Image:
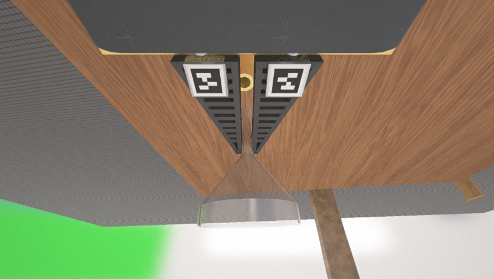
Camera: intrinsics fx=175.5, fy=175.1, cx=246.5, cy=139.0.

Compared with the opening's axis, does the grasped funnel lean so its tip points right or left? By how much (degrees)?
left, 1 degree
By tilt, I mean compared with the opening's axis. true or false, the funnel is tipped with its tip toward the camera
true
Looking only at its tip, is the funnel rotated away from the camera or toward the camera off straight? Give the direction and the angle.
Toward the camera, 9°
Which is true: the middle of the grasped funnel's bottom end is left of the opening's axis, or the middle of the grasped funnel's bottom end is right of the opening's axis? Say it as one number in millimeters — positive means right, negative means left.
1.8
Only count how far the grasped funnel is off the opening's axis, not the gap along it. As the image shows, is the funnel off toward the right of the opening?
Yes
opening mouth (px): (244, 82)
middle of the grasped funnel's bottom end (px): (246, 108)
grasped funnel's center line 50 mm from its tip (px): (247, 166)
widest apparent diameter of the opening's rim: 13 px
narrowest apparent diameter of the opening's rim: 11 px
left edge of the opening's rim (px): (237, 82)
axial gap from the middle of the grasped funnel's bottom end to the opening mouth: 34.2 mm
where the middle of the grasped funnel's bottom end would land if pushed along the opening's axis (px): (246, 83)
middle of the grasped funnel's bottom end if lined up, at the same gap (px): (244, 107)
